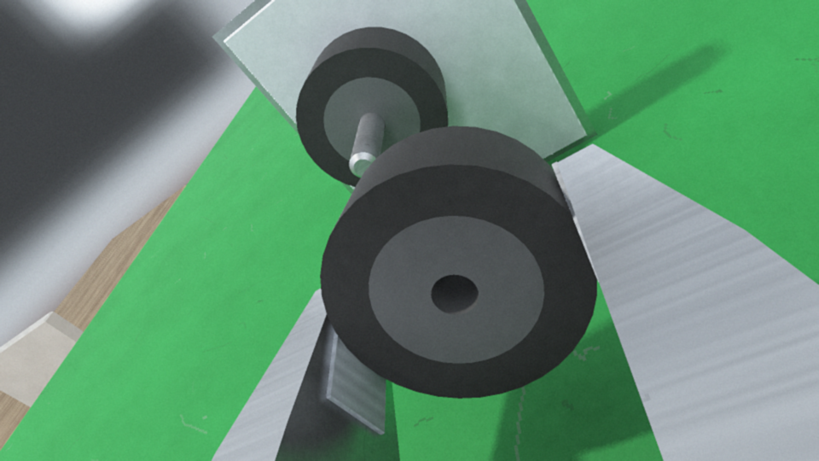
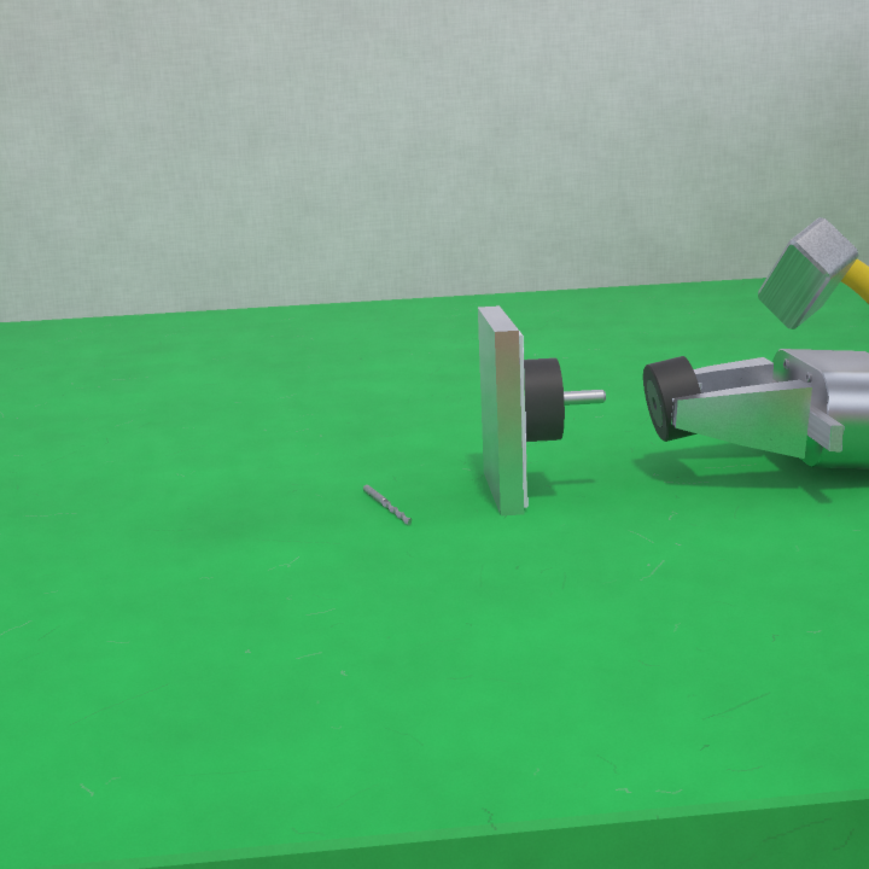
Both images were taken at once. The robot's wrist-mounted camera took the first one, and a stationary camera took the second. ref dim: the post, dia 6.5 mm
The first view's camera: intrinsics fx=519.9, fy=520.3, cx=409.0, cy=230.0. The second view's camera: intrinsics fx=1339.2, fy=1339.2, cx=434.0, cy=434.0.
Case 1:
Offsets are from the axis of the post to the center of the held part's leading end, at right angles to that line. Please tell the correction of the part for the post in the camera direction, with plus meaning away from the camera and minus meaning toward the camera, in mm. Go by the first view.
+3.5 mm

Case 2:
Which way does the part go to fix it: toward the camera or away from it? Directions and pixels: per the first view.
Away from the camera, 3.5 mm.

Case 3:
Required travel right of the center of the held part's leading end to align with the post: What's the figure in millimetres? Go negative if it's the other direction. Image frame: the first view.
-18.9

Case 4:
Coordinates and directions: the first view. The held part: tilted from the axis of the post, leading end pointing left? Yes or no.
No

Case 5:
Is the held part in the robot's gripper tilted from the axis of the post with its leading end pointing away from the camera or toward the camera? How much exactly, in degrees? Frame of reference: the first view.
Away, 9.0 degrees

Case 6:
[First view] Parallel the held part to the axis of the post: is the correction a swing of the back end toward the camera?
No
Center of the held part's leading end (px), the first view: x=457, y=234
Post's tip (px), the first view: x=363, y=167
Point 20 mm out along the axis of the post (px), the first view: x=353, y=220
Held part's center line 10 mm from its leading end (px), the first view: x=456, y=264
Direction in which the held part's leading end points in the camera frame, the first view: [0.10, -0.45, 0.89]
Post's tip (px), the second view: x=604, y=396
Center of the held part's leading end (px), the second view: x=654, y=403
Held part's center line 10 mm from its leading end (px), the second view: x=674, y=398
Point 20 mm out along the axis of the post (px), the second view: x=647, y=393
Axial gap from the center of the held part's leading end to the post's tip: 27.5 mm
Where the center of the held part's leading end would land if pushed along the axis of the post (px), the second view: x=598, y=406
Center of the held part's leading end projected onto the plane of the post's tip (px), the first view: x=451, y=159

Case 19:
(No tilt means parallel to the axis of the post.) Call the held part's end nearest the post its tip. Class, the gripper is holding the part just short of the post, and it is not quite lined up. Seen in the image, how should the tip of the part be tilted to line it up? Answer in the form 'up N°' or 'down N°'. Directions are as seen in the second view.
up 10.3°

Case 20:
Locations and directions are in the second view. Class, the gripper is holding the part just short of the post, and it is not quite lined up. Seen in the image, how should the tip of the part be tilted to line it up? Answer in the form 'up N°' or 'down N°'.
up 10.3°
